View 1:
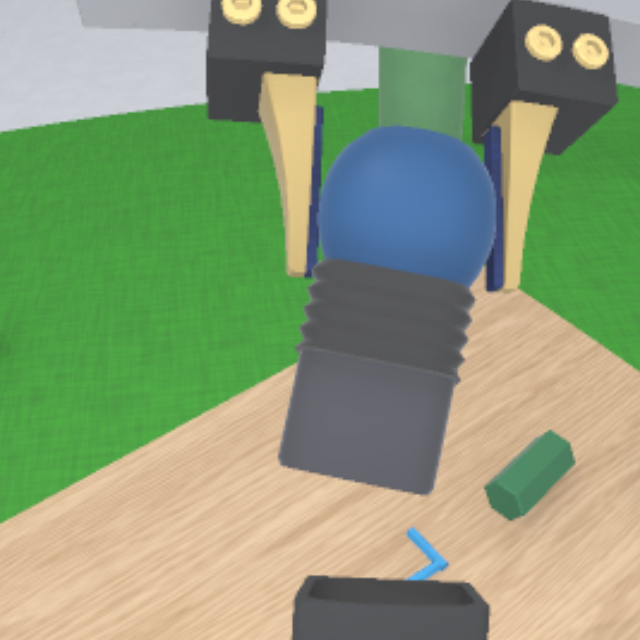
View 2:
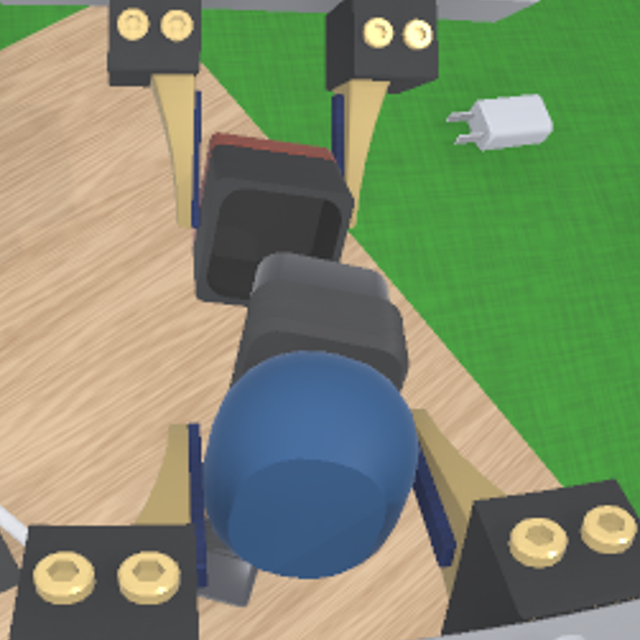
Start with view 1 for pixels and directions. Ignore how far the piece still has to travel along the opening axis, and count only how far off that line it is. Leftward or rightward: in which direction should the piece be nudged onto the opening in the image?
Rightward
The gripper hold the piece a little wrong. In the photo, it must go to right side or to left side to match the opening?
Right side
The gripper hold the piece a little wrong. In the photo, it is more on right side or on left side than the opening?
Left side
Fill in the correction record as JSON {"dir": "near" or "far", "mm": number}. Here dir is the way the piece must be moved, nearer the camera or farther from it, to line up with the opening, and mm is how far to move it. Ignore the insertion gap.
{"dir": "near", "mm": 4}
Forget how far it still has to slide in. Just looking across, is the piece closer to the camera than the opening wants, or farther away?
farther away
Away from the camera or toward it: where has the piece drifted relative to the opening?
Away from it
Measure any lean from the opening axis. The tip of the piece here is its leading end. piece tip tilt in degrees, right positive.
-9.3
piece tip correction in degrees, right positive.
9.3
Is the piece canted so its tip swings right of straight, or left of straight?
Left
